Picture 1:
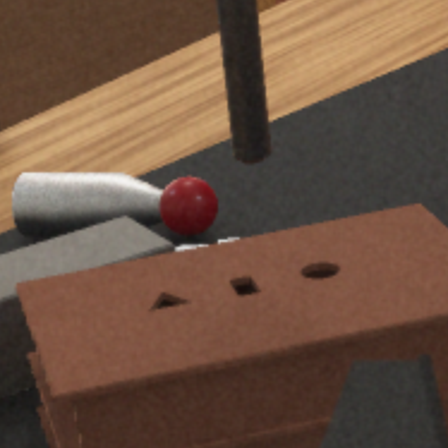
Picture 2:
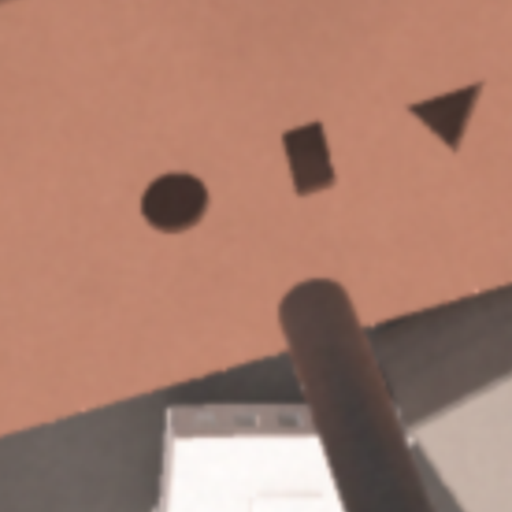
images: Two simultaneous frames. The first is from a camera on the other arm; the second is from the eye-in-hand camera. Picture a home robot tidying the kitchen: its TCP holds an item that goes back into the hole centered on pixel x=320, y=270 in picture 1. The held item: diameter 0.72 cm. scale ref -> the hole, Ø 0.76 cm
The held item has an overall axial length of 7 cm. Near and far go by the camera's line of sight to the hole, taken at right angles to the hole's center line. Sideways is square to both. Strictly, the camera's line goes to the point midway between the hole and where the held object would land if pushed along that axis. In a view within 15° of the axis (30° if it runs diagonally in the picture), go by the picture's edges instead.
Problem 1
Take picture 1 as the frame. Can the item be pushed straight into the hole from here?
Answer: No. Shift the item 11 mm to the right. Then push it straight in.

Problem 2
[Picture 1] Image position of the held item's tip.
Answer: (253, 159)

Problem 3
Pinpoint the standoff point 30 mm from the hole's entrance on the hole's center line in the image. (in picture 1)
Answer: (308, 121)

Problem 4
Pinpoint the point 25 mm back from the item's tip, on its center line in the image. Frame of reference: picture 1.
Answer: (239, 26)

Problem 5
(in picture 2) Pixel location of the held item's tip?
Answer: (312, 303)

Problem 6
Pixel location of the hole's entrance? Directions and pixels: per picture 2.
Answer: (174, 203)

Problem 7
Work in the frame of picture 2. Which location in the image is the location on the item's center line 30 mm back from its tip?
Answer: (378, 482)

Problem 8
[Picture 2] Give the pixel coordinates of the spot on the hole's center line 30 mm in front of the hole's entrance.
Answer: (212, 345)

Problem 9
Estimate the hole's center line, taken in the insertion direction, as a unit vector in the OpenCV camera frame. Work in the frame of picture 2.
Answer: [0.01, -0.61, 0.79]

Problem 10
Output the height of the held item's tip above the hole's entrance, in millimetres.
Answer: 24 mm

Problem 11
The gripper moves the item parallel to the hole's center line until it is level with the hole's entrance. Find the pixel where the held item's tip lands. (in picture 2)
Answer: (272, 194)

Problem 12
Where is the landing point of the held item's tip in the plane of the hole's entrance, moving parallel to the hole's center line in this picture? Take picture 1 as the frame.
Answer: (264, 275)
